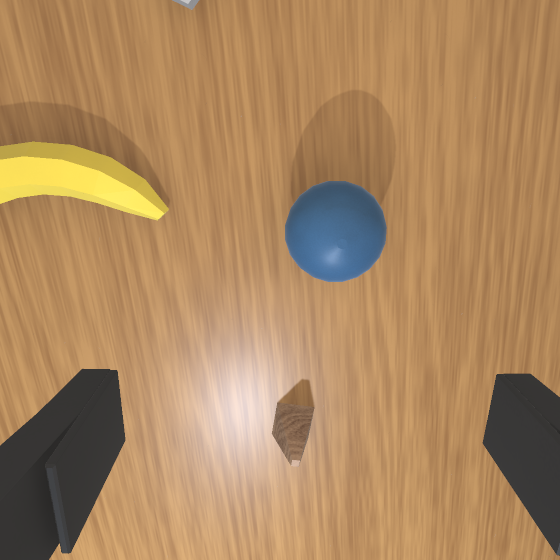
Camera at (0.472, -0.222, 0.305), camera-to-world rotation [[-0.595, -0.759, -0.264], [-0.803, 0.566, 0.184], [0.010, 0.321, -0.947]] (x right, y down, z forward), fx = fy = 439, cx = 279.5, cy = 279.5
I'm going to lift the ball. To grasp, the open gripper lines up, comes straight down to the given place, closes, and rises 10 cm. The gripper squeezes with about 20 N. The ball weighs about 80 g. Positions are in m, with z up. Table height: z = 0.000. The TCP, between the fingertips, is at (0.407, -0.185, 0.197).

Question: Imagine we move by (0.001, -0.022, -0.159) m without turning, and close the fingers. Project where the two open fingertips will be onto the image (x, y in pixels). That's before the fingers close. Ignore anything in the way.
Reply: (232, 234) and (401, 237)

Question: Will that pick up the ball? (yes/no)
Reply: yes
